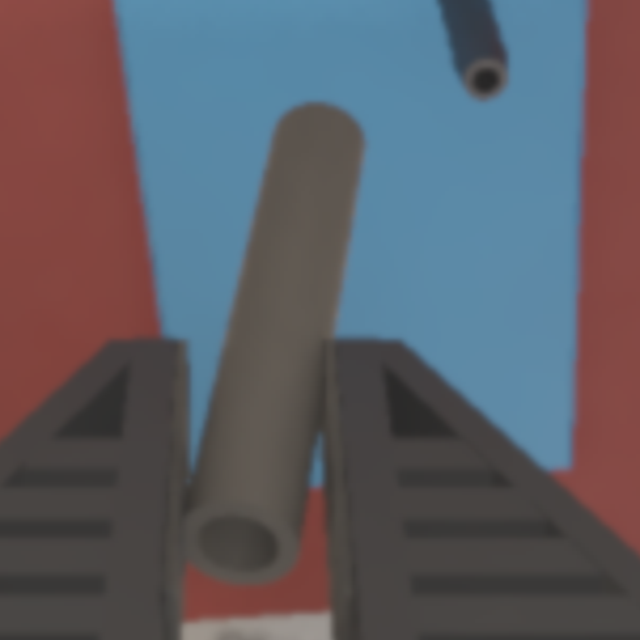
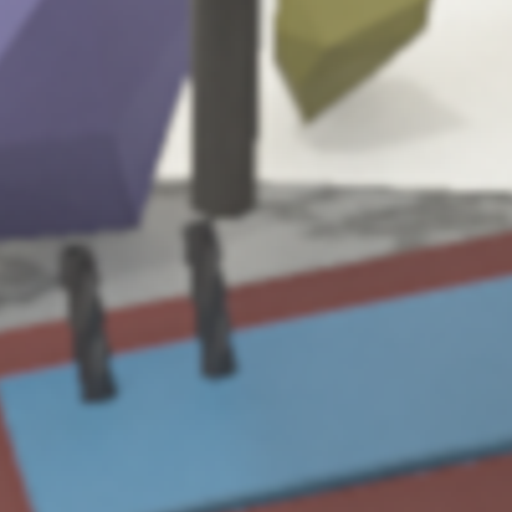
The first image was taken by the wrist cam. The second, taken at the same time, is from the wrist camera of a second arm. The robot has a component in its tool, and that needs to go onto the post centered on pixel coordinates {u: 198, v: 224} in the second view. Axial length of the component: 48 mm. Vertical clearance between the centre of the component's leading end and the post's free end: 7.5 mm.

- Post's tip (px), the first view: (485, 80)
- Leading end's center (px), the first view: (319, 140)
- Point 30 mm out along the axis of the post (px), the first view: (531, 248)
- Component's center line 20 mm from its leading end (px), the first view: (290, 282)
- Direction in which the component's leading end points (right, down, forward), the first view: [0.14, -0.69, 0.71]
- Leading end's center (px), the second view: (223, 205)
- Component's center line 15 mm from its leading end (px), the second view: (225, 89)
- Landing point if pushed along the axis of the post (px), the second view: (230, 264)
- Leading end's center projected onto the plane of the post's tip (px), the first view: (316, 103)
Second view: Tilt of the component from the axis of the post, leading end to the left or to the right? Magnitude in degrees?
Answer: 7.8° left
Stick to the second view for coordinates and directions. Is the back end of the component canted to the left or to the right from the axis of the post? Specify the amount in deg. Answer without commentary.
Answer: 7.8° right
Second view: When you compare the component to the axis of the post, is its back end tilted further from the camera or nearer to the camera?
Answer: Nearer
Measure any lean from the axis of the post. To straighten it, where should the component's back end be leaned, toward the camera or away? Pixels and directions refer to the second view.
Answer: It should be leaned away from the camera.
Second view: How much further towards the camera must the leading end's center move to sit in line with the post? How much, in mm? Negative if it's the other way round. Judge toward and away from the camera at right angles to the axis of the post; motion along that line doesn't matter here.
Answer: -15
